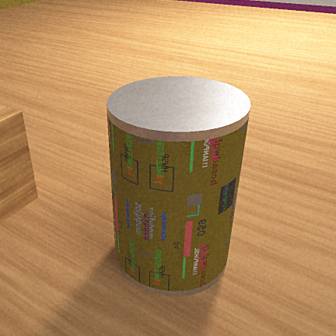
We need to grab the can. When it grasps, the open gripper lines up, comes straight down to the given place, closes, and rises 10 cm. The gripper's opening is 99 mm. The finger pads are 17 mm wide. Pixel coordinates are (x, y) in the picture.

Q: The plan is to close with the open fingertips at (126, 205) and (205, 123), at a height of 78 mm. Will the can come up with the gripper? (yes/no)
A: yes
